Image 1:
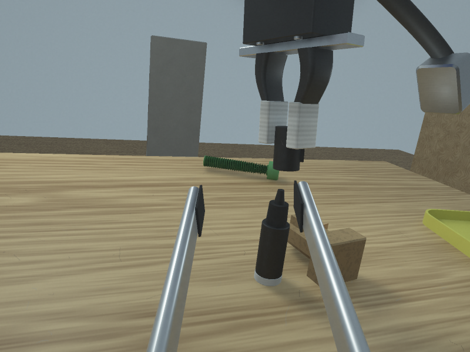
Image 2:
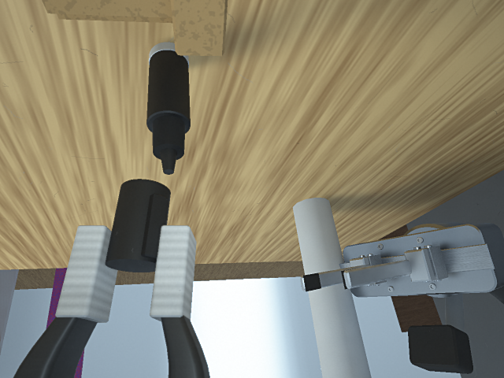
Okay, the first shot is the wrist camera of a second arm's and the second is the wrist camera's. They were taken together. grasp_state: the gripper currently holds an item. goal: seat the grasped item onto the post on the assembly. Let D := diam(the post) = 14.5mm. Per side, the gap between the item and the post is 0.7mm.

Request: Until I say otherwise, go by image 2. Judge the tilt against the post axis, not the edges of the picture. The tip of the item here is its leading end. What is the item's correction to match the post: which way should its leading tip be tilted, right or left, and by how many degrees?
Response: Left, 6 degrees
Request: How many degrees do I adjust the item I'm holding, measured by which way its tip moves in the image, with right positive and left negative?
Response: -6°
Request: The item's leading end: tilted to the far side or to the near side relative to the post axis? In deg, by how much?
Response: Near side, 2 deg
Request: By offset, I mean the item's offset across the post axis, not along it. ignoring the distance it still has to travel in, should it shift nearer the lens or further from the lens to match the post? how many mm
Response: further from the lens, 6.2 mm
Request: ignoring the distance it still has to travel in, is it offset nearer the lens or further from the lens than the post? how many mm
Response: nearer the lens, 6.2 mm
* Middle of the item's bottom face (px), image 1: (286, 169)
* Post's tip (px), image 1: (281, 189)
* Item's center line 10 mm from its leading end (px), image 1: (287, 154)
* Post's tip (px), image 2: (168, 172)
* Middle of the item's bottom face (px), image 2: (146, 190)
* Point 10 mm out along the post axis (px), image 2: (168, 193)
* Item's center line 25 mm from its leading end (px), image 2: (135, 256)
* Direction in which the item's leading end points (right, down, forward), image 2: [0.00, -0.88, 0.47]
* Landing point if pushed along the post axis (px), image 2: (147, 163)
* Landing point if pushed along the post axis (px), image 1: (283, 185)
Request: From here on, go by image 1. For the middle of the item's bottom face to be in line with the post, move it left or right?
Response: Left
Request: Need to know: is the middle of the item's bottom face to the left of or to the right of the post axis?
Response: Right
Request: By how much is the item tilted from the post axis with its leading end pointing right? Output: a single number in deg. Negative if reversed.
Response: 5
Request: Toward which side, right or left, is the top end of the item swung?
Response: left
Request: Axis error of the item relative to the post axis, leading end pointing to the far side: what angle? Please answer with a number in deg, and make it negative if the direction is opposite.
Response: -4
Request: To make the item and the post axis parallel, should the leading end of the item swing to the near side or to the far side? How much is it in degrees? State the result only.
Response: Far side, 4 deg
